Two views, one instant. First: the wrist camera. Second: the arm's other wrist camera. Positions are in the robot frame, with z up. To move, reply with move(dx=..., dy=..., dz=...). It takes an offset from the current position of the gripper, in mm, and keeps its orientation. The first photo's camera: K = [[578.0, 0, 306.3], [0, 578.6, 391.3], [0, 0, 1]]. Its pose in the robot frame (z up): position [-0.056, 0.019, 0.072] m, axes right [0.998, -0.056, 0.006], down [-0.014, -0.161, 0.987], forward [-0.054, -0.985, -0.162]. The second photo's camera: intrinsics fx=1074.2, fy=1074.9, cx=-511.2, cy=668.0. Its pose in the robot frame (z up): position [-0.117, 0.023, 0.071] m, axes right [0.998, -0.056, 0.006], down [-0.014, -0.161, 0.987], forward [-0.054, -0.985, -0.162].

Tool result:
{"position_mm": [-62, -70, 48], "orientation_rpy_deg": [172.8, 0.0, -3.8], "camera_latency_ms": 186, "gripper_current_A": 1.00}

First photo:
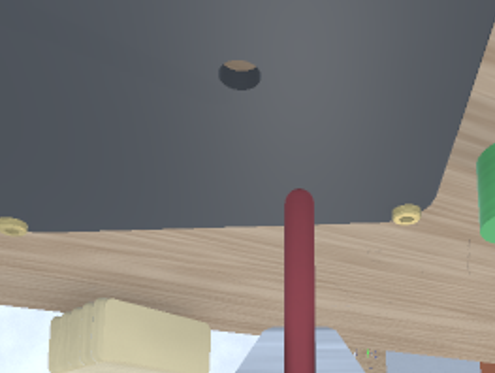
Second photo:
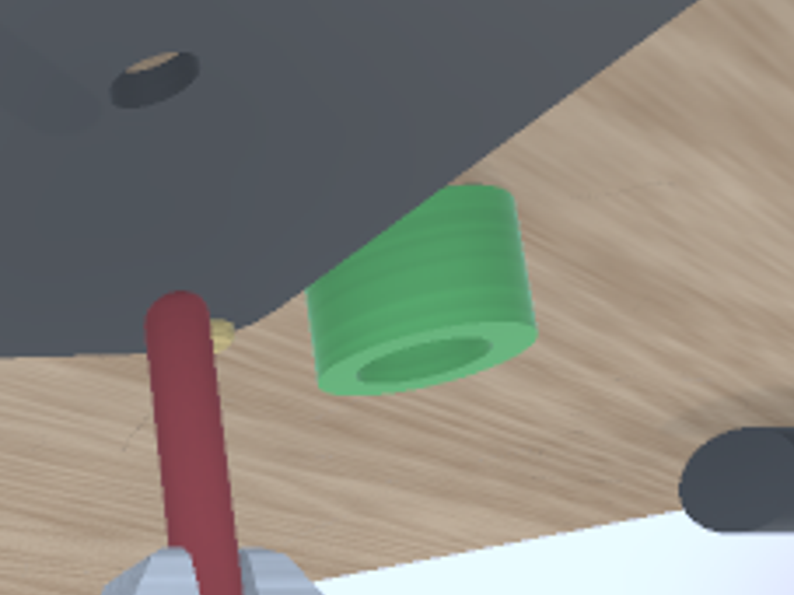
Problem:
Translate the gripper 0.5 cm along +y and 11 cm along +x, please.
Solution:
move(dx=110, dy=5, dz=0)
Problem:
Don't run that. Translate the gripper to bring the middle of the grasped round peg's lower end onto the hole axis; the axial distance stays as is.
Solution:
move(dx=-8, dy=13, dz=0)
